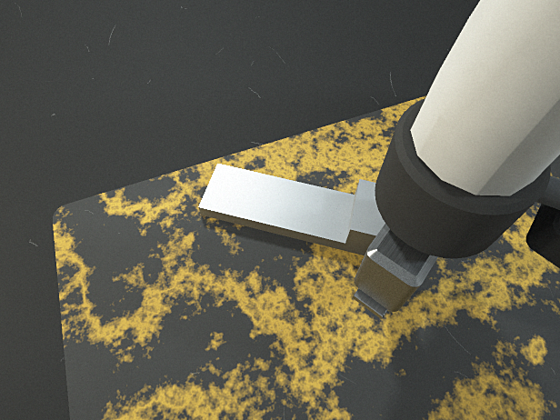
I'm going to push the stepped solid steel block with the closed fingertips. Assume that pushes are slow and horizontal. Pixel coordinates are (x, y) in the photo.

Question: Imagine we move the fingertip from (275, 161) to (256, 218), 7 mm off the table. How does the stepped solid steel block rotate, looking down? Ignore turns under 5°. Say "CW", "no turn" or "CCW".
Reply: CCW
